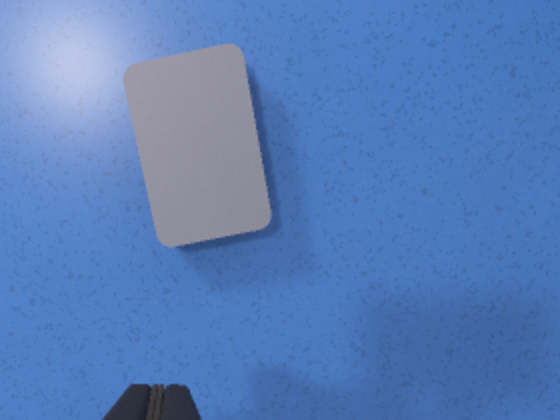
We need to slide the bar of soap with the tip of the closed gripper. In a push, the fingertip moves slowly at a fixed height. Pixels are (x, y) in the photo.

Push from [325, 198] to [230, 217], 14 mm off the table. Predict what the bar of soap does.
It slides, and turns clockwise by about 25° (seen from above).
